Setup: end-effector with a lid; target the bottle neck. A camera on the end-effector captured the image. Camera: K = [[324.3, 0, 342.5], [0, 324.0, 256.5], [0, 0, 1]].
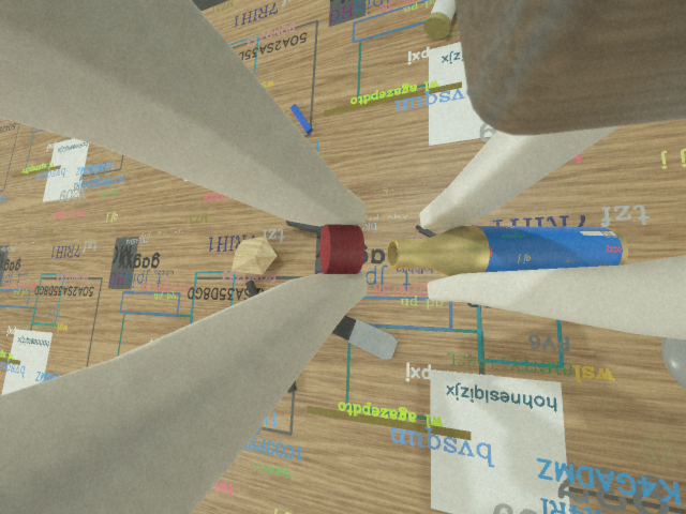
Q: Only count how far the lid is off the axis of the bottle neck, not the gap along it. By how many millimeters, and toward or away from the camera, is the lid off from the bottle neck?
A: 13.9 mm toward the camera.

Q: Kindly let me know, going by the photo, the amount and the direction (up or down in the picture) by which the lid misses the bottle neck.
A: Up, 1.8 mm
